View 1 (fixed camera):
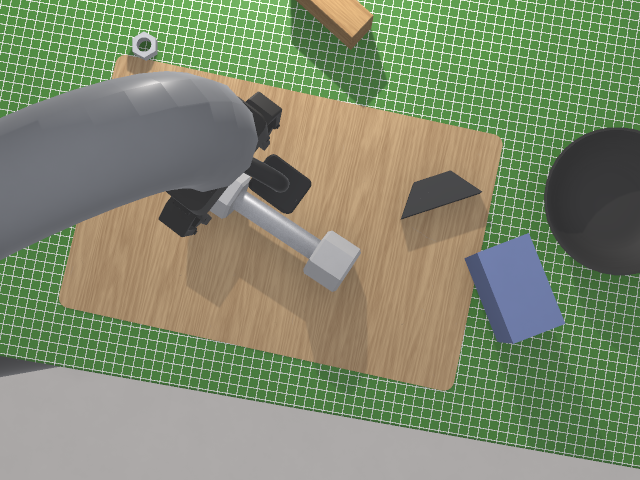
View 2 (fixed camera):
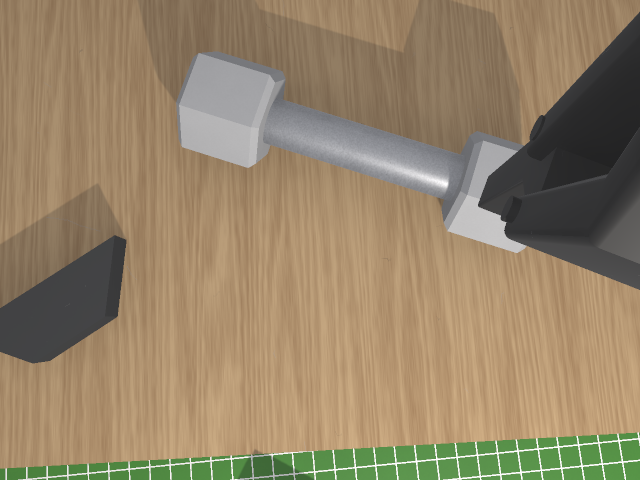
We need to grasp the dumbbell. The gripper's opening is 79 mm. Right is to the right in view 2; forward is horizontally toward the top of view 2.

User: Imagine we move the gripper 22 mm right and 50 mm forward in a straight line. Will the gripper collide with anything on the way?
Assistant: No
